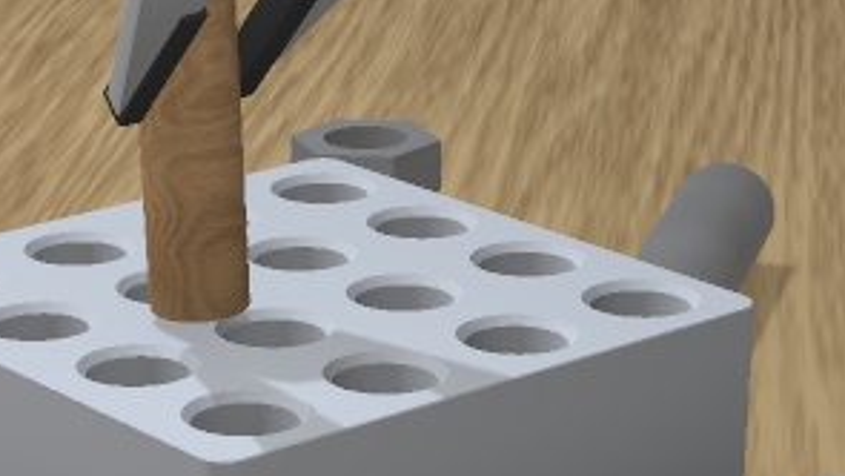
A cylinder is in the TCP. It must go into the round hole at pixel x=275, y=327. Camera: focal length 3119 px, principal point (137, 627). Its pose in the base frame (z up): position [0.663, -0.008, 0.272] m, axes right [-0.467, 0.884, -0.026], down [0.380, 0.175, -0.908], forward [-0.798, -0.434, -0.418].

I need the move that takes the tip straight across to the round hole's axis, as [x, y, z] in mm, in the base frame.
[-1.8, 17.1, 0.0]
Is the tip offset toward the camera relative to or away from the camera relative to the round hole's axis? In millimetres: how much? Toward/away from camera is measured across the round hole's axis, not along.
Away, 5.9 mm
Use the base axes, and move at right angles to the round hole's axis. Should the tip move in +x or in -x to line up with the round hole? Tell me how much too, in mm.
-x, 1.8 mm
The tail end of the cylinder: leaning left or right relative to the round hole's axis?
Left
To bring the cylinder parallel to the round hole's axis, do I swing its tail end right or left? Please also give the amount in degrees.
Right, 2 deg
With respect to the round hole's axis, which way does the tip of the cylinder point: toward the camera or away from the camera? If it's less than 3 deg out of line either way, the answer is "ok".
ok
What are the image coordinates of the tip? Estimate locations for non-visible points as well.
(200, 304)
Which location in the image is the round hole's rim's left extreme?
(223, 328)
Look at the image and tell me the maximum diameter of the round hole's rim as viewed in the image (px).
102 px
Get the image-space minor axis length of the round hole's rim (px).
34 px
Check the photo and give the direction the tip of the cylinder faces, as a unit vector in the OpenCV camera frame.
[0.06, 0.89, 0.44]
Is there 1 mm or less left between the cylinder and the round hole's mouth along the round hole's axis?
No
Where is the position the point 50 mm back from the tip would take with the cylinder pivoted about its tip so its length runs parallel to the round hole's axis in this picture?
(195, 77)
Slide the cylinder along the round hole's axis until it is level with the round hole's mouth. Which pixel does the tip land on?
(200, 319)
